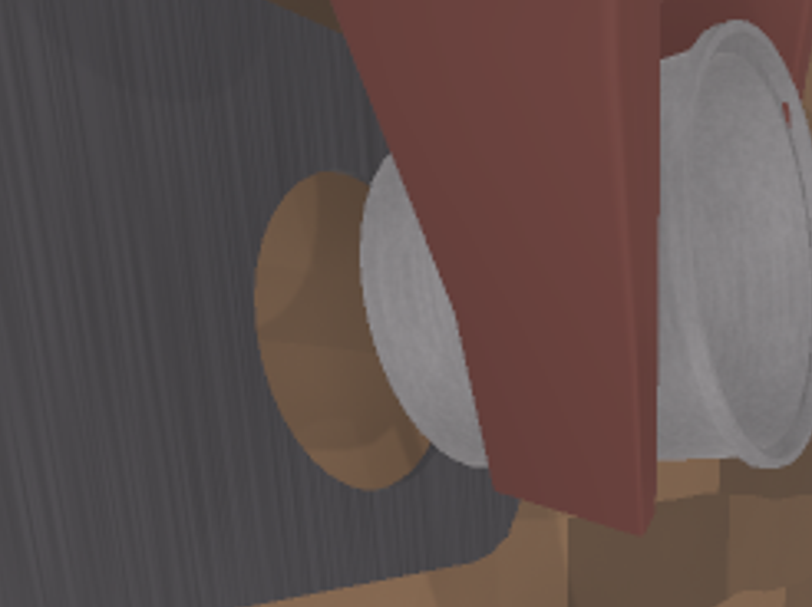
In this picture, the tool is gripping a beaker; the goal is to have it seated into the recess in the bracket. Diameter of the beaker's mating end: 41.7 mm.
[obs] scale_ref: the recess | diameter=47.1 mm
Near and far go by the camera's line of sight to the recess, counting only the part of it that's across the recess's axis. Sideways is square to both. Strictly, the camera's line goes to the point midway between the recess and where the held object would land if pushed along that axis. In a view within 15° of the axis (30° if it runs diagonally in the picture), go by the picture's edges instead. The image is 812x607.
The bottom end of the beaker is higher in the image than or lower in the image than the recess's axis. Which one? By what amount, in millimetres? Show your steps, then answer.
Leading end at (466, 310), recess at (368, 338)
Gap along the axis ≈ 28.4 mm
Pushed straight in, it lands at (308, 317)
Its miss has a component of 23.8 px toward the top of the picture
Scale that way ≈ 7.11 px/mm
Offset = 23.8 / 7.11 = 3.3 mm
Final answer: 3.3 mm higher
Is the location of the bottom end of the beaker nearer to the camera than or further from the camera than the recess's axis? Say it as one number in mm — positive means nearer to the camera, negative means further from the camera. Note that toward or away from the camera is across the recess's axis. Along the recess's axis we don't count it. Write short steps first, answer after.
Leading end at (466, 310), recess at (368, 338)
Gap along the axis ≈ 28.4 mm
Pushed straight in, it lands at (308, 317)
Its miss has a component of 56.5 px nearer to the camera
Scale that way ≈ 4.44 px/mm
Offset = 56.5 / 4.44 = 12.7 mm
Final answer: 12.7
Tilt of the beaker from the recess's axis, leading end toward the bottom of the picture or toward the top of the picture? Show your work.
Leading end at (466, 310)
30 mm back along its center line: (660, 278)
If it were straight, that would be at (662, 301)
The difference has a component of 23.7 px toward the top of the picture
At about 8.73 px/mm, that's 23.7 / 8.73 = 2.7 mm
Its rear end leans asin(2.7 / 30) = 5° that way, so its leading end points toward the bottom of the picture
Final answer: down
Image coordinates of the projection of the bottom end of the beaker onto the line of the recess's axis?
(518, 333)
